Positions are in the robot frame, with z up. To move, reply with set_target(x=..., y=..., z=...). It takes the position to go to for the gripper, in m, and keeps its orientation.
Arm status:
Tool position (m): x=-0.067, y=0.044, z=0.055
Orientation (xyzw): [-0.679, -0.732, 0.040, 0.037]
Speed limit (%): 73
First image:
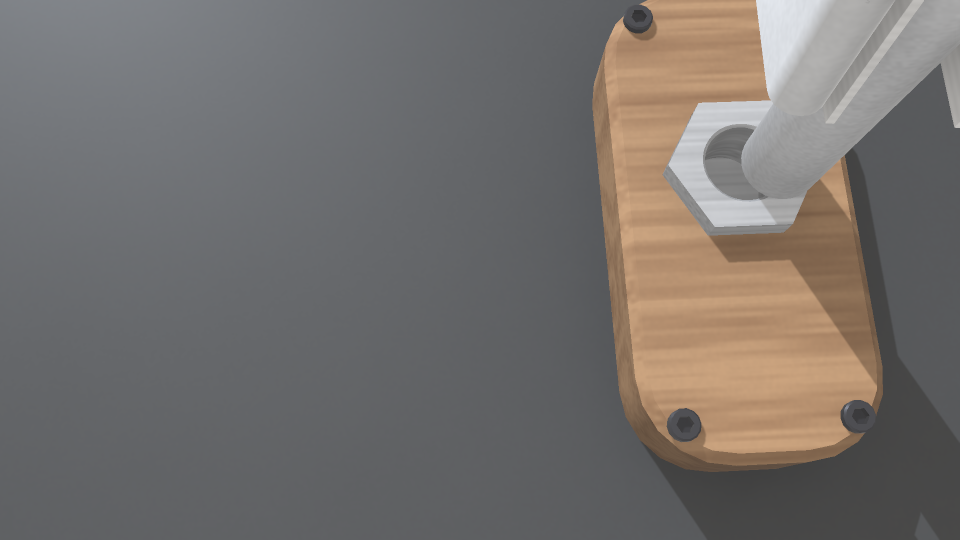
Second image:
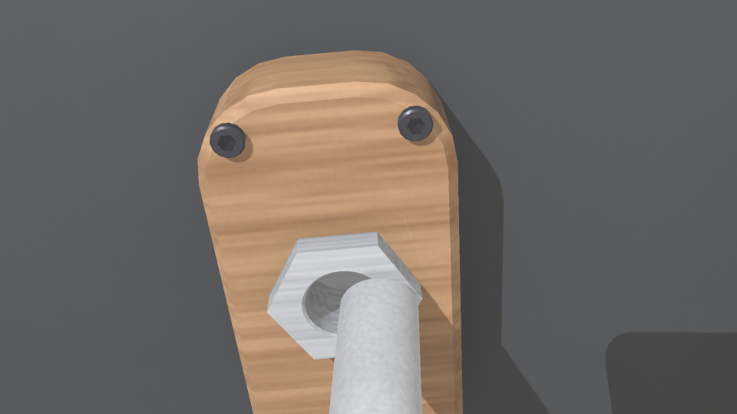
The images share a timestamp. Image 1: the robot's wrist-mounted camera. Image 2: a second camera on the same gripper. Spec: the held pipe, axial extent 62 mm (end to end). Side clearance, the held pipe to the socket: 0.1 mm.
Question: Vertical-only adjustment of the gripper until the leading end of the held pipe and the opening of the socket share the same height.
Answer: set_target(x=-0.067, y=0.044, z=0.054)
